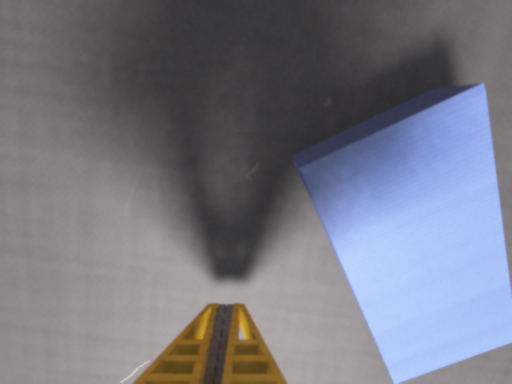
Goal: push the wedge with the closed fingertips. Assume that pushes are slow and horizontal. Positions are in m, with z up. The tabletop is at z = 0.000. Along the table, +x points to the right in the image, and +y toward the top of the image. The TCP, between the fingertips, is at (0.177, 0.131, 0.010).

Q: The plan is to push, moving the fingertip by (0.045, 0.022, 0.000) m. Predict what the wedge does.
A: It slides along with almost no turn.
